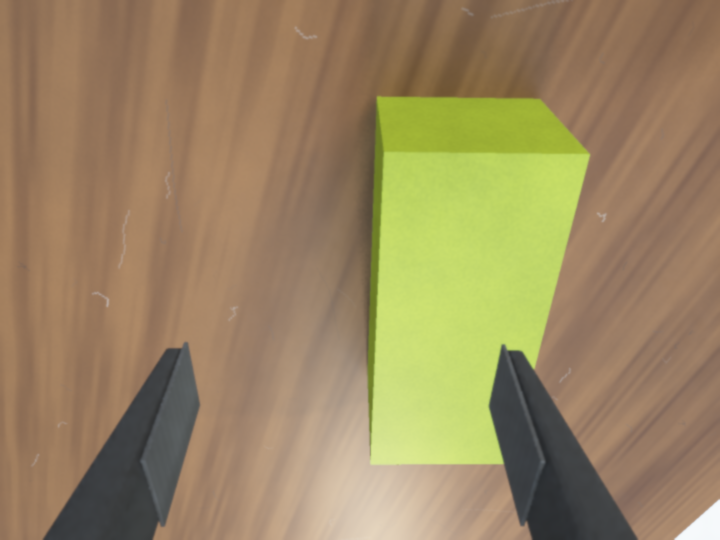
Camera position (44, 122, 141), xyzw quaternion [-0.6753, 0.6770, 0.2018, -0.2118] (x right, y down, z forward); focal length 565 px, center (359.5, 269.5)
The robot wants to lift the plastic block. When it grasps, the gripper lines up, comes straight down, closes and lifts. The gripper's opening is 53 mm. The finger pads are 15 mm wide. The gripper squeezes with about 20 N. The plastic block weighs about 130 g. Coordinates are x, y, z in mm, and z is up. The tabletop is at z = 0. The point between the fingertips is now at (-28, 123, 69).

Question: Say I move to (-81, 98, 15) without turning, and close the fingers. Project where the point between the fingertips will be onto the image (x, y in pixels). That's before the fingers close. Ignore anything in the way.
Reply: (430, 374)

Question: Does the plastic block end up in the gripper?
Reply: Yes

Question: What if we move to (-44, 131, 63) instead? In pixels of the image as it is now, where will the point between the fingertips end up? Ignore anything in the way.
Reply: (307, 416)

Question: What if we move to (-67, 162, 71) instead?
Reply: (163, 520)

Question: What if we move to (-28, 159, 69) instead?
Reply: (144, 377)

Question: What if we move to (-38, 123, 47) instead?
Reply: (346, 338)

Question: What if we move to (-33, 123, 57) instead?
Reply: (346, 354)

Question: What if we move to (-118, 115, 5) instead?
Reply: (373, 429)
